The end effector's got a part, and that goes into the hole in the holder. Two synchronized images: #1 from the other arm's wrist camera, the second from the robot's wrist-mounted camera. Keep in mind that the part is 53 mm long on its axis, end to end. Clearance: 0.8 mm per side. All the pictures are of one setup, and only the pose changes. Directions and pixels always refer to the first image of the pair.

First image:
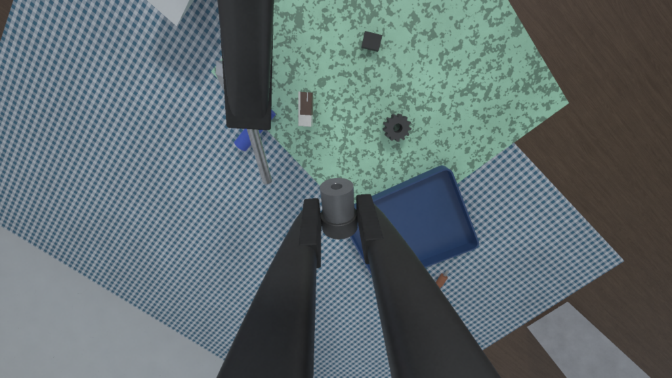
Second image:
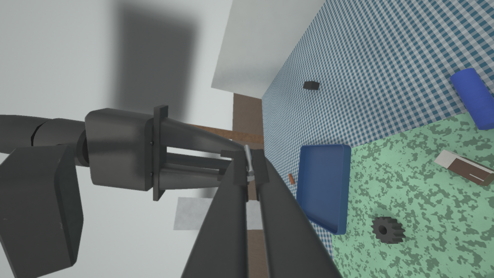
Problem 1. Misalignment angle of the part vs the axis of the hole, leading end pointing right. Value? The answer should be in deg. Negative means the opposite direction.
2

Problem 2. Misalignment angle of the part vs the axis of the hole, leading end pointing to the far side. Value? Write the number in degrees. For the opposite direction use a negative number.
-2

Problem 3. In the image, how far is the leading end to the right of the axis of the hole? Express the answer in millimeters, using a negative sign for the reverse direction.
-32.7

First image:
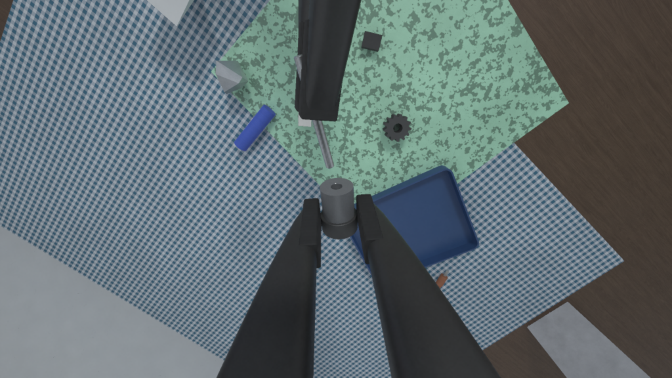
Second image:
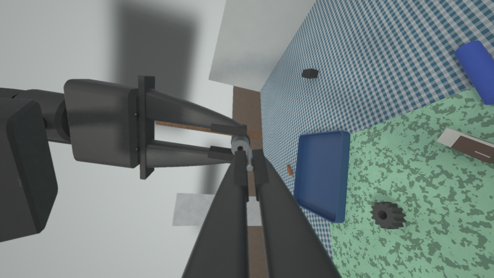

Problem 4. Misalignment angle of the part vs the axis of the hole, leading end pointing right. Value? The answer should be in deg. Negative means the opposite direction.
9

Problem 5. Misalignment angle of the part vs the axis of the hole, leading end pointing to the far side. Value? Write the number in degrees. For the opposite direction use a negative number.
3

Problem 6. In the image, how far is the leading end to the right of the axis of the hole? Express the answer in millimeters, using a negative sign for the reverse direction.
-2.3

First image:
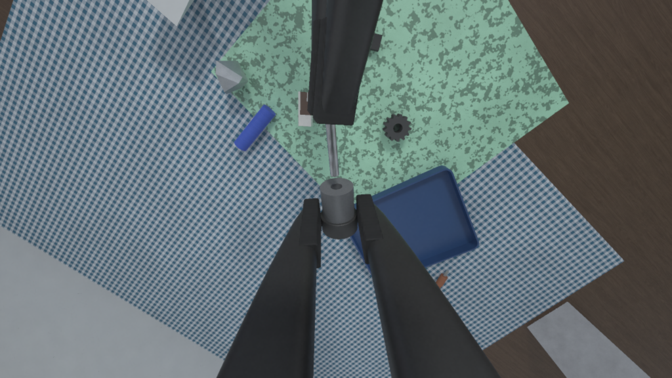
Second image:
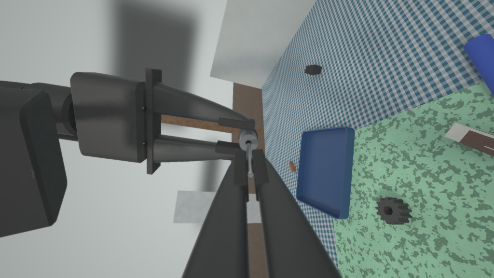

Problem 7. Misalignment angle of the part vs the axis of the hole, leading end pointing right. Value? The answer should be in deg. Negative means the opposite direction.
0

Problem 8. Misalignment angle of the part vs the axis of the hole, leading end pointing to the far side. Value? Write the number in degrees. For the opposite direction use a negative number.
0

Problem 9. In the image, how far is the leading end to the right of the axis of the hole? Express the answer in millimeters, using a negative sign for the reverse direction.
-0.4

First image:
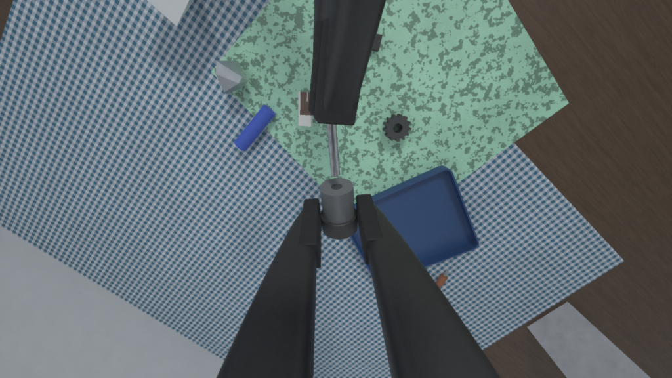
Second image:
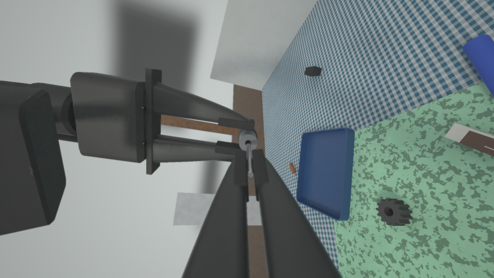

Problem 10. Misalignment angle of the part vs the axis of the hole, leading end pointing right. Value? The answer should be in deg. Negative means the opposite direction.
0

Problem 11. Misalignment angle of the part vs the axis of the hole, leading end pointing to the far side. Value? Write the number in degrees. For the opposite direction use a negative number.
0

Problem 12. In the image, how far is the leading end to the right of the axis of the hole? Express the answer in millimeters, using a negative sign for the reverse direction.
0.0

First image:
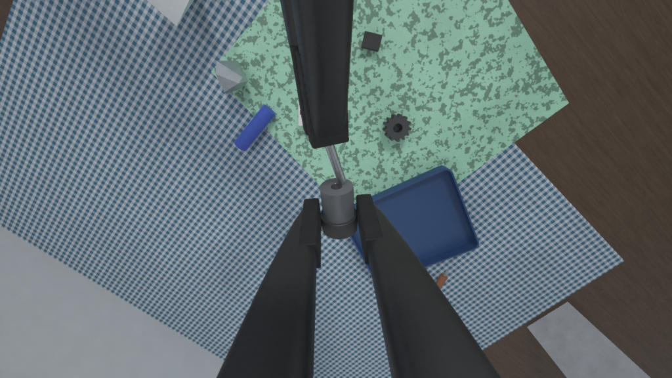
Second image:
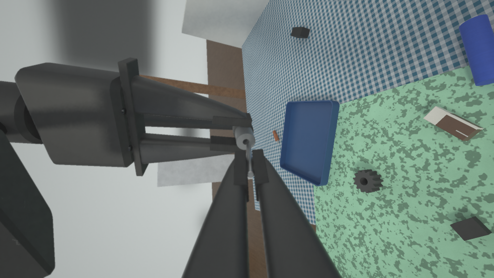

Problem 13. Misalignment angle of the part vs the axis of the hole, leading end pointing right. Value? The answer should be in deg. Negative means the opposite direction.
12

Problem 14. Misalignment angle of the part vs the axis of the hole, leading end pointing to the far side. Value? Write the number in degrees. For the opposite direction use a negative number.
10

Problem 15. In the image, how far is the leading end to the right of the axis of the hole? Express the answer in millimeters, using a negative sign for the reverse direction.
3.1

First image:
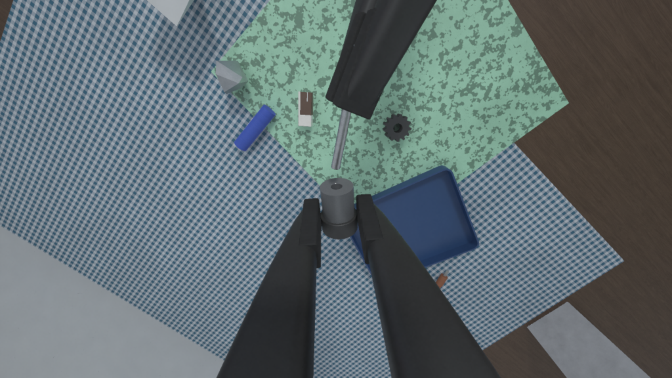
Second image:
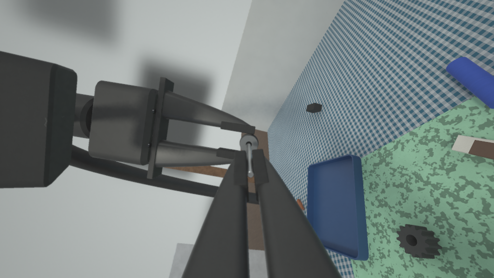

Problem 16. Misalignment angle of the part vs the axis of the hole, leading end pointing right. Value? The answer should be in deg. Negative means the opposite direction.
-15

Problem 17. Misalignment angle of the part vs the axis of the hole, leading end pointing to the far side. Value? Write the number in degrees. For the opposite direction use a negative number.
-5

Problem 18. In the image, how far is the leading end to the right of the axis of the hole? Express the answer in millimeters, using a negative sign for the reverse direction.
0.2
